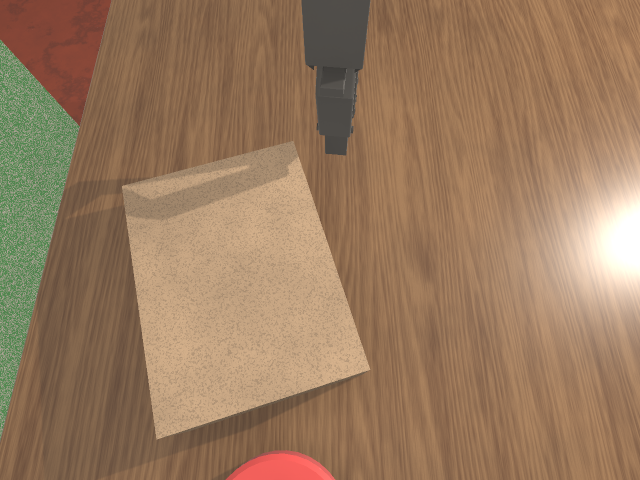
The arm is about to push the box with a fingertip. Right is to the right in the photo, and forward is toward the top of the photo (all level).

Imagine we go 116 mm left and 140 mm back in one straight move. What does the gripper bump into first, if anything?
The box
